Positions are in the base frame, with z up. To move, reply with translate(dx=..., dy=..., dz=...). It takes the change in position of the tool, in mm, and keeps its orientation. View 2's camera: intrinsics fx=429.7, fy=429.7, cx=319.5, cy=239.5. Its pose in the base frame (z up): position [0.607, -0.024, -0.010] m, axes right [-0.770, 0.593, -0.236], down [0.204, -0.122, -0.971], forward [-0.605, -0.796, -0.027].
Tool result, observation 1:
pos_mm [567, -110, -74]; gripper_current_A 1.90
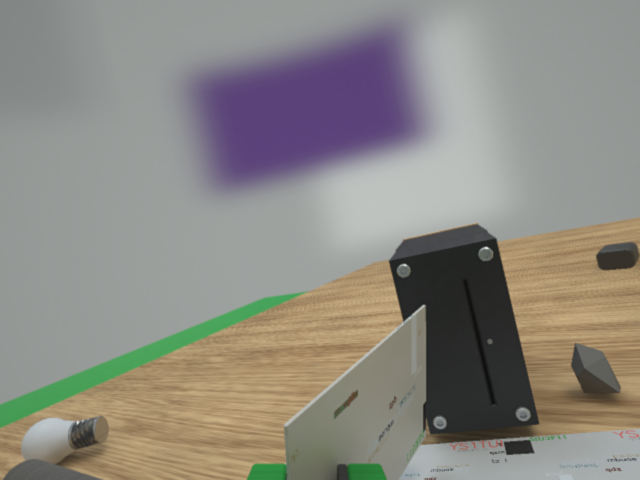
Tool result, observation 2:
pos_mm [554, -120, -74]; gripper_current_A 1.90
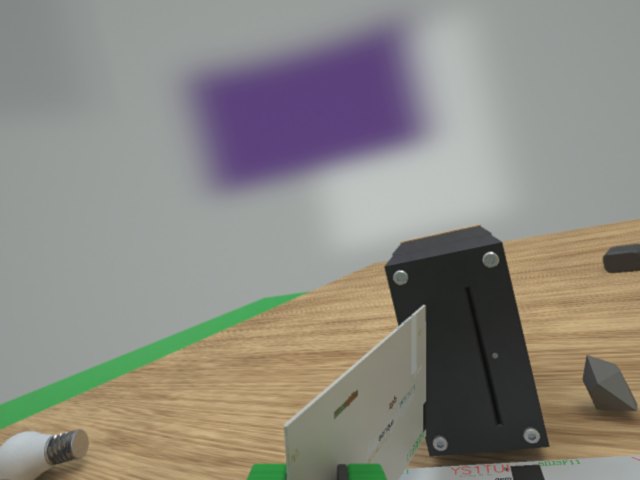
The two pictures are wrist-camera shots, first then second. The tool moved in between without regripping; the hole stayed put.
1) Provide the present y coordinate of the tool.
-120
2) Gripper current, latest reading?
1.90 A
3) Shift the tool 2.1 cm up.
translate(dx=0, dy=0, dz=21)
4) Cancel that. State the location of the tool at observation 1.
[567, -110, -74]
